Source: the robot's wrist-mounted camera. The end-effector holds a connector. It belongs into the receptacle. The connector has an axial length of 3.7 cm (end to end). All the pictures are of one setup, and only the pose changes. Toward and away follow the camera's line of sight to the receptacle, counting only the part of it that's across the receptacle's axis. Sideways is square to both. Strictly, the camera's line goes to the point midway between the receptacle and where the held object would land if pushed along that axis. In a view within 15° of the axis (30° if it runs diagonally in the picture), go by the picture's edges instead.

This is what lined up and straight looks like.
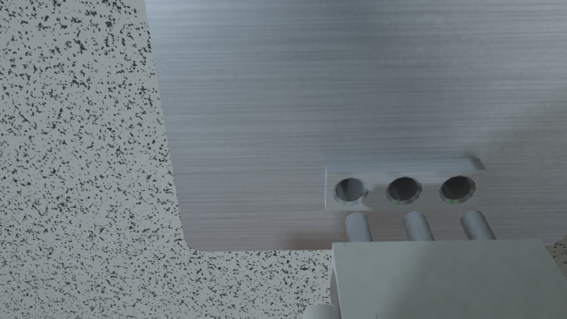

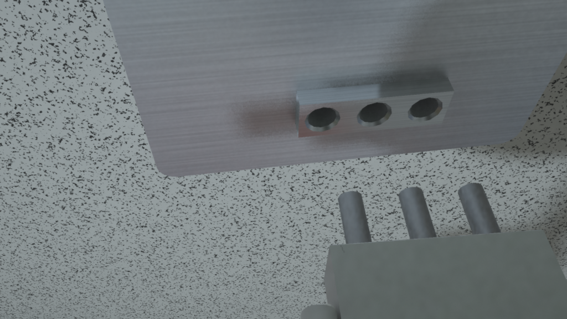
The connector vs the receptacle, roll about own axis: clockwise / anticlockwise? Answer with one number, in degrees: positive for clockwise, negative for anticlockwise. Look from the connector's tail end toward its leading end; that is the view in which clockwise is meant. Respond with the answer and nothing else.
0

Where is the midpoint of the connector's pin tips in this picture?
(410, 193)

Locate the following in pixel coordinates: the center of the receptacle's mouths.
(374, 114)

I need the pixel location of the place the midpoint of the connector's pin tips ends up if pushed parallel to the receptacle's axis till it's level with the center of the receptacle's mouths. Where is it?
(380, 108)

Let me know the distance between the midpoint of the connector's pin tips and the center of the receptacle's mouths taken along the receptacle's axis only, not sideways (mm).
23.3 mm

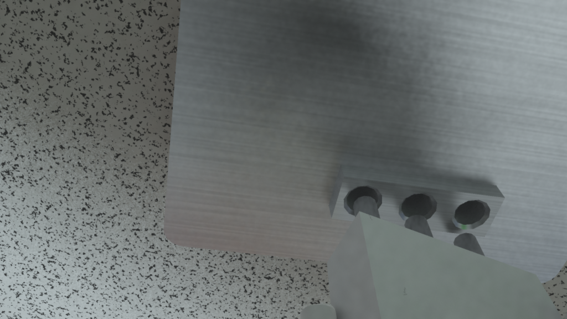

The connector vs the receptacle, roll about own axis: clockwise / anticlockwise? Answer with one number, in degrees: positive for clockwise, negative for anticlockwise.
12

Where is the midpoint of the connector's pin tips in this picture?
(415, 223)

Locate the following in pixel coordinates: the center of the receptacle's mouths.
(417, 208)

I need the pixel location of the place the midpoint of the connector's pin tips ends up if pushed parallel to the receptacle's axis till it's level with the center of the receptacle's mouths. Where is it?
(413, 217)

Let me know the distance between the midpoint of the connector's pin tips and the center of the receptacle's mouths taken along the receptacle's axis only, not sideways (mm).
2.0 mm

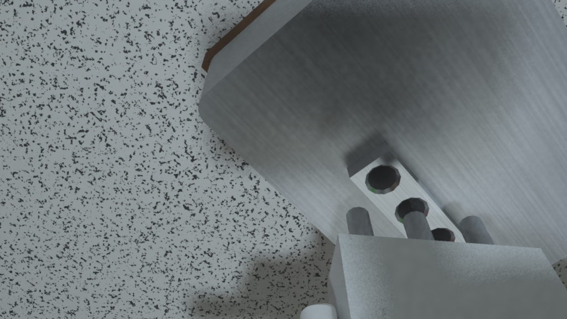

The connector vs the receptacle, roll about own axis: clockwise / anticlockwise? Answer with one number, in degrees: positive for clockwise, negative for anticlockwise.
-44

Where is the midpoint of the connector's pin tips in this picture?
(414, 220)

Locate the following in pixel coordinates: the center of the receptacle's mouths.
(411, 211)

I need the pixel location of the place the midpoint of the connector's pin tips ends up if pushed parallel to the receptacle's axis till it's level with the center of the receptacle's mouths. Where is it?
(400, 187)

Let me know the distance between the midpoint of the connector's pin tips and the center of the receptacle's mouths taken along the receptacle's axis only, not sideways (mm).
12.1 mm

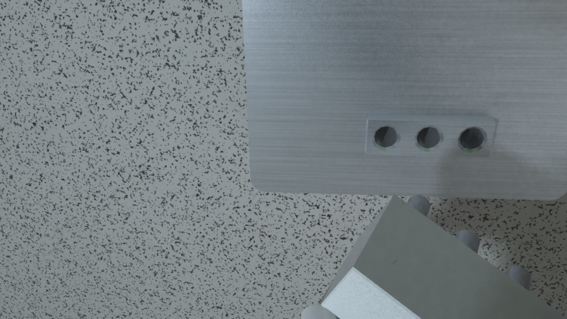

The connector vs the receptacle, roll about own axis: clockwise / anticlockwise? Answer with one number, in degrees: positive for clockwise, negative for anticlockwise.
28

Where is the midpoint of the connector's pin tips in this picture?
(467, 239)

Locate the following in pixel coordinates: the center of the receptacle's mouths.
(429, 138)

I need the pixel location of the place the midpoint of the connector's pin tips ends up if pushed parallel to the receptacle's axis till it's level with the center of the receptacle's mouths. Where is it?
(428, 147)

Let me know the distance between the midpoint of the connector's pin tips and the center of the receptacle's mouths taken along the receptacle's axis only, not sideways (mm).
44.3 mm

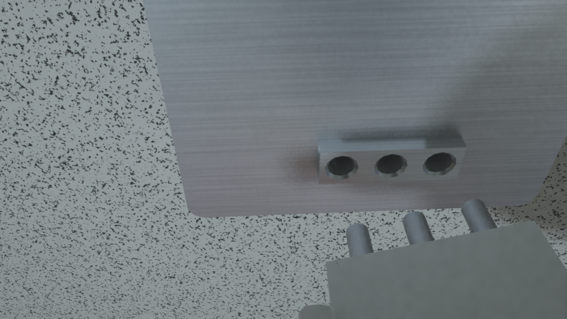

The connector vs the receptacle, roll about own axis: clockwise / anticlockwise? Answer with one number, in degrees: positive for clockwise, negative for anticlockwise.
-14

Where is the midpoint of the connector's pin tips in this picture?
(413, 220)

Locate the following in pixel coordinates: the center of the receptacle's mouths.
(390, 166)

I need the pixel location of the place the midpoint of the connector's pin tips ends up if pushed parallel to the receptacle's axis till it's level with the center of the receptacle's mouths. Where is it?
(393, 153)

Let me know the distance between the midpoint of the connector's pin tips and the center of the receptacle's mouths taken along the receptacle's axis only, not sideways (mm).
20.5 mm

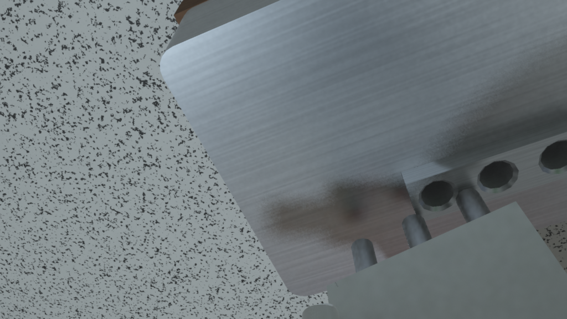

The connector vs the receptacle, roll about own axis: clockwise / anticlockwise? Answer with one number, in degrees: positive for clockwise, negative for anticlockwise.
-9

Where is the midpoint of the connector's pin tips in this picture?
(413, 223)

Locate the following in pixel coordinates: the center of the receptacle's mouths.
(497, 177)

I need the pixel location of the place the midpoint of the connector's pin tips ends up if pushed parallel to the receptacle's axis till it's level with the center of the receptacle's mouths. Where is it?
(411, 219)

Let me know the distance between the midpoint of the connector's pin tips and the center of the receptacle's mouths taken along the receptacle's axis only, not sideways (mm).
1.2 mm

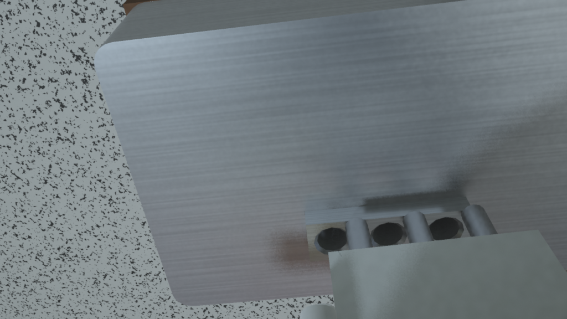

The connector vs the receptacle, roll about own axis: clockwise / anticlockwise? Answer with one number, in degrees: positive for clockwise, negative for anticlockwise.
-2

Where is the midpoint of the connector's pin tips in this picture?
(414, 220)

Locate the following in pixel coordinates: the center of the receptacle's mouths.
(388, 236)

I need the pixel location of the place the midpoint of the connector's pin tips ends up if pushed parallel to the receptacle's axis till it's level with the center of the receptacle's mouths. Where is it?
(412, 216)

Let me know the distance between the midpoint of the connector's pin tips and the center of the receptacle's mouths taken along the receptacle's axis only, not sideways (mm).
1.0 mm
